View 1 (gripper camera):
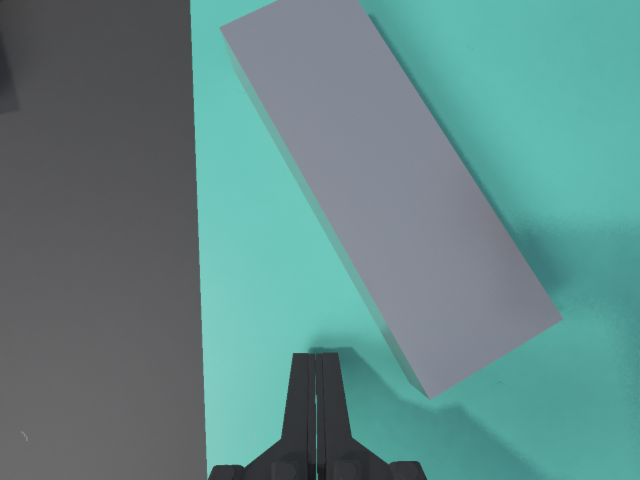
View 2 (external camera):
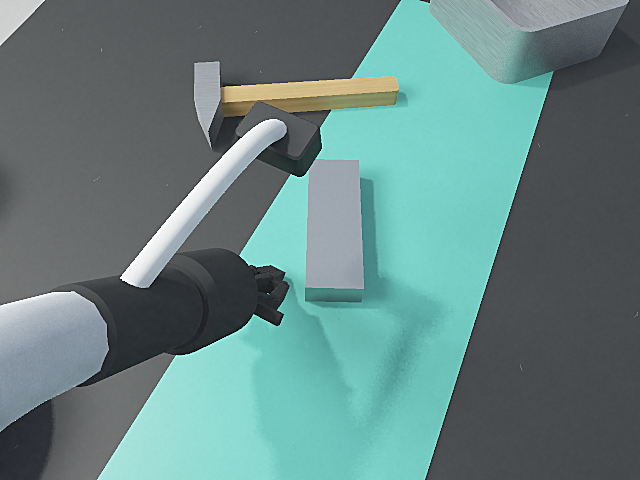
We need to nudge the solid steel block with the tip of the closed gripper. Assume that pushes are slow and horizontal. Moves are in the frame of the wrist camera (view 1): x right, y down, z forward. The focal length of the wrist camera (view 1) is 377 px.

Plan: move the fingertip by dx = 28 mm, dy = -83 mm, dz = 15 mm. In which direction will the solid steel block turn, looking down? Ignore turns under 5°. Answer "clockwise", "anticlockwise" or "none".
anticlockwise
